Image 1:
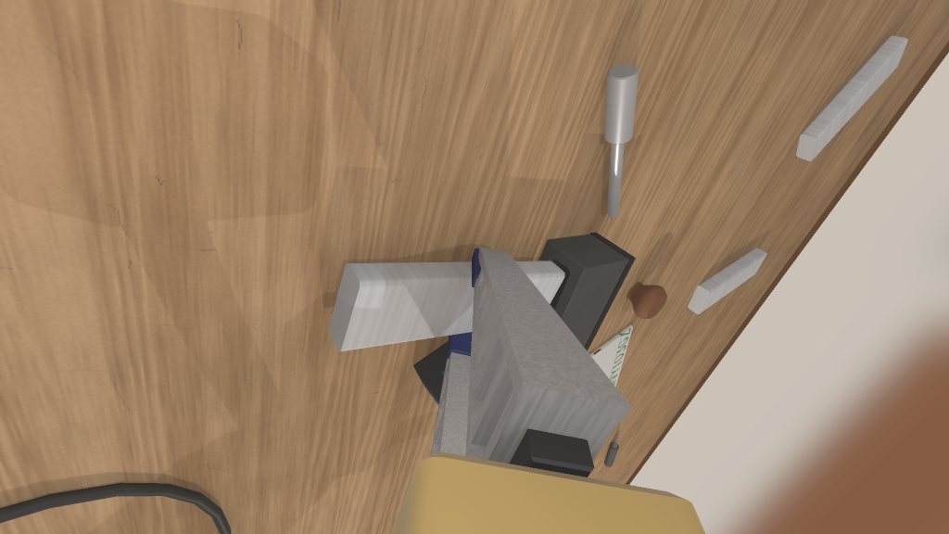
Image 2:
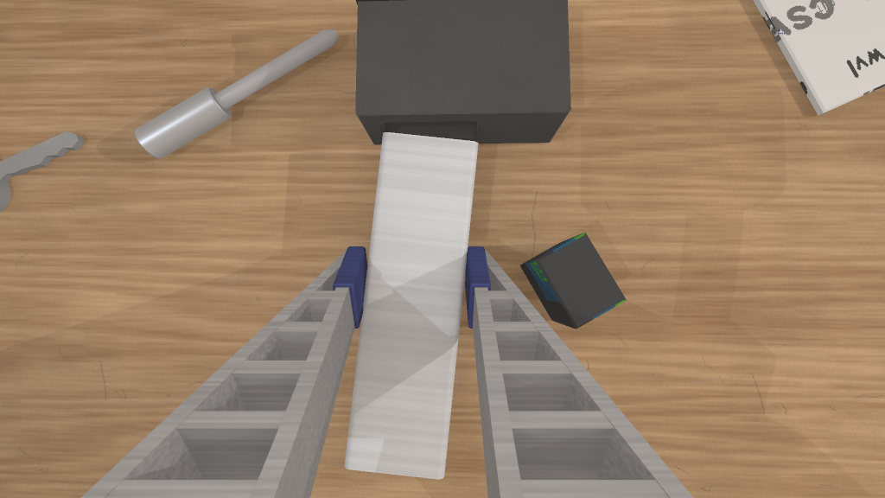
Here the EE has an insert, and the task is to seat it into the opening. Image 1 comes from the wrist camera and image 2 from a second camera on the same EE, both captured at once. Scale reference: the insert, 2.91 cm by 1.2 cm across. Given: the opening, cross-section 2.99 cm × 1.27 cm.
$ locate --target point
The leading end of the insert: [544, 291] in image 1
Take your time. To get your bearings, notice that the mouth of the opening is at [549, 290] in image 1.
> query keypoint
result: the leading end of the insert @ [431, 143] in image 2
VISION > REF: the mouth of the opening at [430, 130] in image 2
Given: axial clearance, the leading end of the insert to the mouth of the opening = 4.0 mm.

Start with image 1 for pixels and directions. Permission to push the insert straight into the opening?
Not yet. Tilt the insert's back end 6 degrees down in the image and 3 degrees away from the camera, pivoting on its tip. Then guide it straight in.
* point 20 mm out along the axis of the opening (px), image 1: [519, 297]
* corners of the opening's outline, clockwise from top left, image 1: [551, 256], [570, 271], [548, 322], [530, 306]
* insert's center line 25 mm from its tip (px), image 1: [505, 295]
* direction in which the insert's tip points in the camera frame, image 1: [0.76, -0.02, 0.65]
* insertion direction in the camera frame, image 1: [0.78, -0.12, 0.62]
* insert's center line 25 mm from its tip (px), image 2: [422, 222]
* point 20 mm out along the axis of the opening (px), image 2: [430, 193]
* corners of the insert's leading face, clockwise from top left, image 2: [381, 131], [479, 141], [475, 153], [387, 144]
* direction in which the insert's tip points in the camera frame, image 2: [0.11, -0.99, 0.05]
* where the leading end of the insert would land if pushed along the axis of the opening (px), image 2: [431, 130]
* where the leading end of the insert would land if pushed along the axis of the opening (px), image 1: [549, 290]
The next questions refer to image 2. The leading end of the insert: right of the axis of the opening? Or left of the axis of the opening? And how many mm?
0.2 mm right
